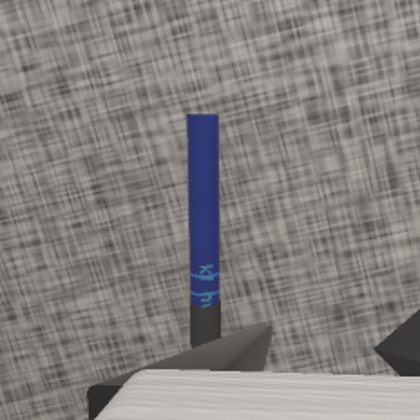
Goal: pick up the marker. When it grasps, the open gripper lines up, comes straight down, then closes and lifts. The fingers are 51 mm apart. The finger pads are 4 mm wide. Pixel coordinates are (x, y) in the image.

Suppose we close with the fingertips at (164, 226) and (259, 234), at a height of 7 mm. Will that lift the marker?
Yes.
